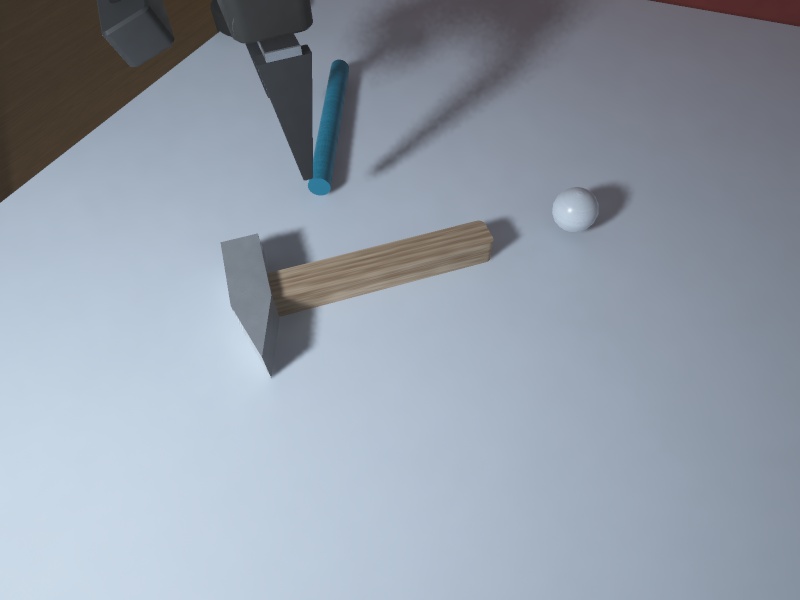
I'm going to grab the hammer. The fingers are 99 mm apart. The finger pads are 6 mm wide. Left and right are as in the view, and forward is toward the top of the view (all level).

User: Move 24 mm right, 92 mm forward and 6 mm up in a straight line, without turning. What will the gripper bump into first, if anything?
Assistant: Nothing
